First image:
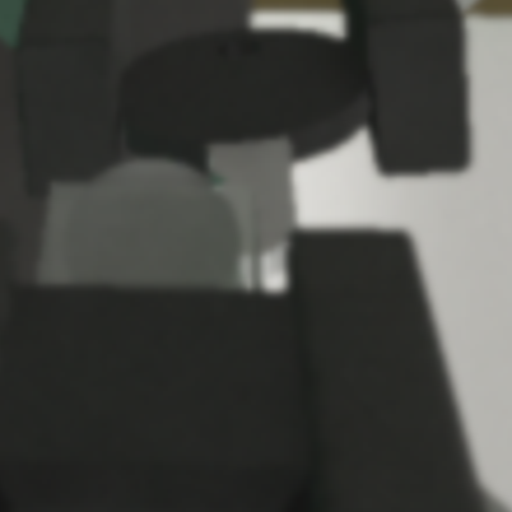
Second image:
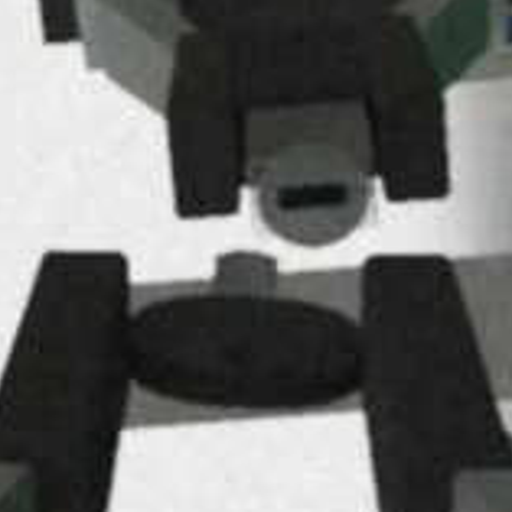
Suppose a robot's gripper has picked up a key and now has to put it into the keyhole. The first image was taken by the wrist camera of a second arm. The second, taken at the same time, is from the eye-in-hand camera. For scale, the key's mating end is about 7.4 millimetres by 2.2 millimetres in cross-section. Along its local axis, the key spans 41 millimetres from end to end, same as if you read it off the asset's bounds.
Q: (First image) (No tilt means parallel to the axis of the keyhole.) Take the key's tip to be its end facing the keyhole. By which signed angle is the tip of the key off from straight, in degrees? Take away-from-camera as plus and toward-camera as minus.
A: +7°
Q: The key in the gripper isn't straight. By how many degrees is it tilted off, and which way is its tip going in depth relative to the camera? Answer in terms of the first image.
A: 7°, tip away from the camera
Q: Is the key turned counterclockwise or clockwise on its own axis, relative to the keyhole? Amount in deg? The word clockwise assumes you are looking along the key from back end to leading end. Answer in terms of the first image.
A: 8° clockwise
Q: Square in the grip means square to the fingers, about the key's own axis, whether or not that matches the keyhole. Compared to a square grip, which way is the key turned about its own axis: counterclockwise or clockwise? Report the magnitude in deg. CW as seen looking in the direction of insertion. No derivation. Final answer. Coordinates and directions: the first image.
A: 2° clockwise
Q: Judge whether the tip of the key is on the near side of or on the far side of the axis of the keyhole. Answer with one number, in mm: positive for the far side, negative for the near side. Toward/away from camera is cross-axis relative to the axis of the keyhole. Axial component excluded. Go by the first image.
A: 4.9
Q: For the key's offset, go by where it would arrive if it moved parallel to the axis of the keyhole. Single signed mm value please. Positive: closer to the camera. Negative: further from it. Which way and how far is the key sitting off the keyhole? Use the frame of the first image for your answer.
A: -4.9
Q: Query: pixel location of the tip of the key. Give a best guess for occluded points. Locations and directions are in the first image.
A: (256, 268)
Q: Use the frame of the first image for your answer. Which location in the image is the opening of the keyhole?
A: (152, 245)
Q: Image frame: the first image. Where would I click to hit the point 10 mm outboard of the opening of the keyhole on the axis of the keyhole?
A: (153, 194)
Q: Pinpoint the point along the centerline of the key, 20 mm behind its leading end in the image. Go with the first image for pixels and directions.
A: (247, 148)
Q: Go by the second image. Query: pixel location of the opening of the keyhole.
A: (312, 196)
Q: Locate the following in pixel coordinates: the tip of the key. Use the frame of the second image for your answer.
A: (247, 258)
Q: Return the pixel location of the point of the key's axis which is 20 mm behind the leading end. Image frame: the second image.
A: (245, 314)
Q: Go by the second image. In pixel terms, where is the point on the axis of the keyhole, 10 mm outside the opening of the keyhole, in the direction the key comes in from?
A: (316, 228)
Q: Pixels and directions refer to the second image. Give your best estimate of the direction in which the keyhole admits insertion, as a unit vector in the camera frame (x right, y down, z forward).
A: [0.01, -0.24, 0.97]
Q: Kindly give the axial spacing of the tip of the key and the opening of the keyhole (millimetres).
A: 6.4
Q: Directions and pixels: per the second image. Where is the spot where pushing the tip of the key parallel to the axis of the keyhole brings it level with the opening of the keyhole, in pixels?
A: (247, 236)
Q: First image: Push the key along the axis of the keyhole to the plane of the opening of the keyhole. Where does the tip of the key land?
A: (259, 303)
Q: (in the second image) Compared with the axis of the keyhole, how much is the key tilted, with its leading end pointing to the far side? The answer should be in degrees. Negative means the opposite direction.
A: 7
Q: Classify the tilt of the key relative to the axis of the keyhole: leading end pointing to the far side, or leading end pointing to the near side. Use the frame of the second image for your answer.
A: far side
